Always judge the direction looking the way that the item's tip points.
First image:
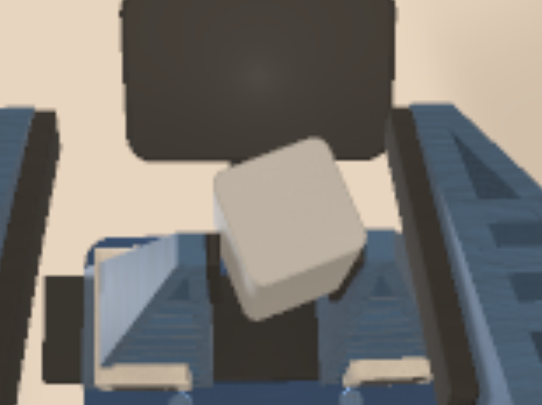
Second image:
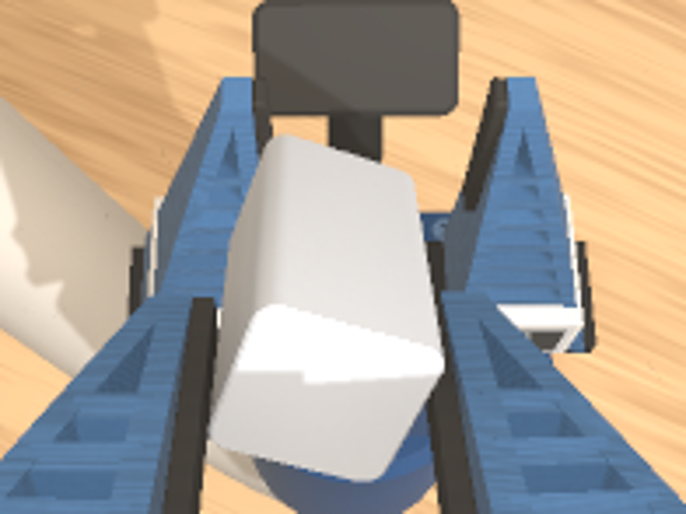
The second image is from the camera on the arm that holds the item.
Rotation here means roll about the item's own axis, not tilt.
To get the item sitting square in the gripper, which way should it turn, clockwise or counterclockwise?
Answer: counterclockwise
